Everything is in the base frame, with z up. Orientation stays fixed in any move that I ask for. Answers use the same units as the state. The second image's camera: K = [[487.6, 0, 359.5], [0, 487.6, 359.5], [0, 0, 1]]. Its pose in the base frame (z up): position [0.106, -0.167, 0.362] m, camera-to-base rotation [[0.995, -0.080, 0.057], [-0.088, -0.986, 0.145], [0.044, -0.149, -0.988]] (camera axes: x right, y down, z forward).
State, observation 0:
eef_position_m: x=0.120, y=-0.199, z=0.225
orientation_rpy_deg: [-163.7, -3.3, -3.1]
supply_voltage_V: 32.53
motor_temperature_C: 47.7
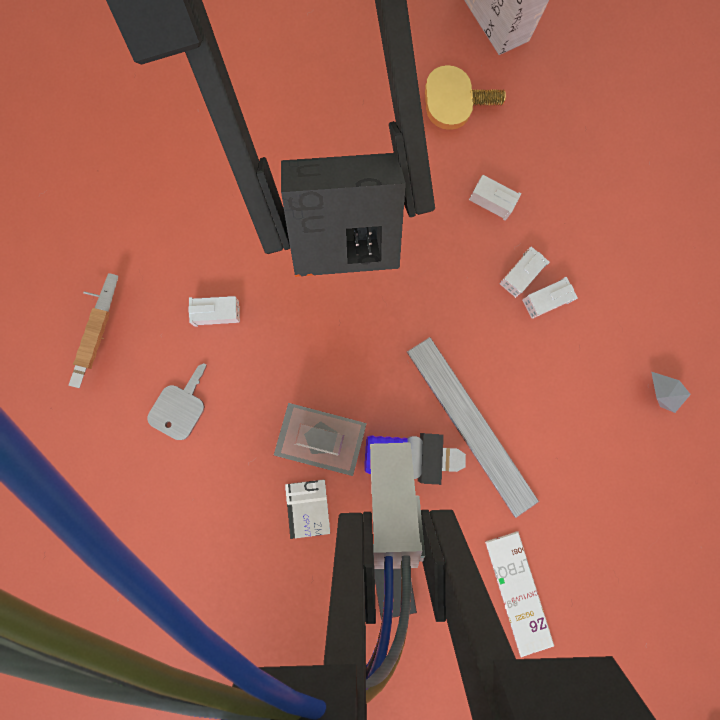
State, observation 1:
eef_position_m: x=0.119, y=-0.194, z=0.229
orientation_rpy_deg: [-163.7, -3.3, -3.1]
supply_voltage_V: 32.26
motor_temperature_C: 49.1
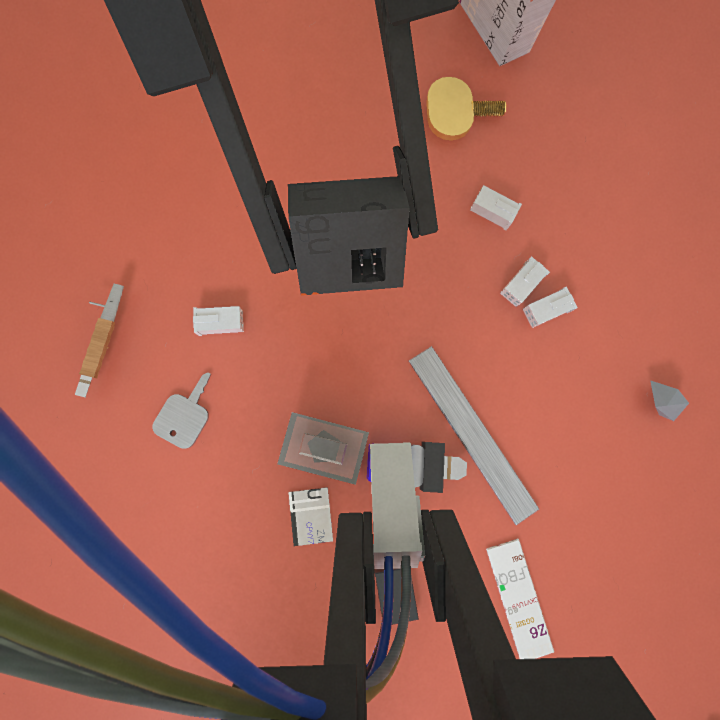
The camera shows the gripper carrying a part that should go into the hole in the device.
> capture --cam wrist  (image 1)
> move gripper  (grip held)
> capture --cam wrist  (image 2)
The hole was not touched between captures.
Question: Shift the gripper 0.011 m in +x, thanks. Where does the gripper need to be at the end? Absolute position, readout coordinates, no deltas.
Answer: x=0.130, y=-0.194, z=0.229
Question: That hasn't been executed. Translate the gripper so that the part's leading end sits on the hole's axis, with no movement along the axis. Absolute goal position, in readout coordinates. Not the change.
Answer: x=0.119, y=-0.186, z=0.243
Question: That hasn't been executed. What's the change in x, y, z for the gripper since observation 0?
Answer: x=-0.001, y=0.005, z=0.004
